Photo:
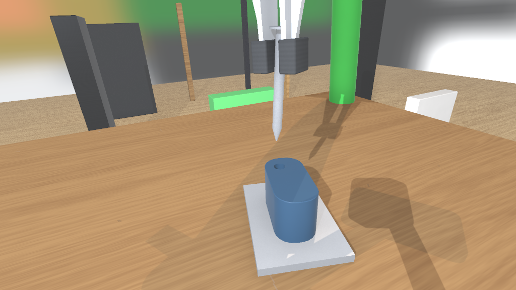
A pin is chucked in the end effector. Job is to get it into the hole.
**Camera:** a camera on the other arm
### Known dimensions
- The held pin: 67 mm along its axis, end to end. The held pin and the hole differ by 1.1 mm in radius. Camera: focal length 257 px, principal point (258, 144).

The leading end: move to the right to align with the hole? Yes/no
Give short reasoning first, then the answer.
Leading end at (276, 140), hole at (279, 166)
Gap along the axis ≈ 23.5 mm
Pushed straight in, it lands at (276, 171)
Its miss has a component of 2.9 px to the left
Scale that way ≈ 1.44 px/mm
Offset = 2.9 / 1.44 = 2.0 mm
Answer: Yes
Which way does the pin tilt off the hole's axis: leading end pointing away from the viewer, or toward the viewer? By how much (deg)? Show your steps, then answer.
If it were straight, the pin would be seen about 66° from end-on
It's seen about 64° from end-on
Its rear end leans 66 - 64 = 2° toward the viewer, so its leading end points away from the viewer
Answer: Away, 2°
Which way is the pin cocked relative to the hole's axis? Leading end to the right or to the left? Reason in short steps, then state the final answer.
Leading end at (276, 140)
50 mm back along its center line: (280, 60)
If it were straight, that would be at (275, 59)
The difference has a component of 4.2 px to the right
At about 1.79 px/mm, that's 4.2 / 1.79 = 2.3 mm
Its rear end leans asin(2.3 / 50) = 3° that way, so its leading end points to the left
Answer: Left
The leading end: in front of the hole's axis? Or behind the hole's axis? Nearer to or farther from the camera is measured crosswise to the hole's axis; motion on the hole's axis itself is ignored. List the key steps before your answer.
Leading end at (276, 140), hole at (279, 166)
Gap along the axis ≈ 23.5 mm
Pushed straight in, it lands at (276, 171)
Its miss has a component of 5.6 px toward the viewer
Scale that way ≈ 0.73 px/mm
Offset = 5.6 / 0.73 = 7.7 mm
Answer: In front
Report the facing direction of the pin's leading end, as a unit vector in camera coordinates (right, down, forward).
[-0.01, 0.89, 0.46]
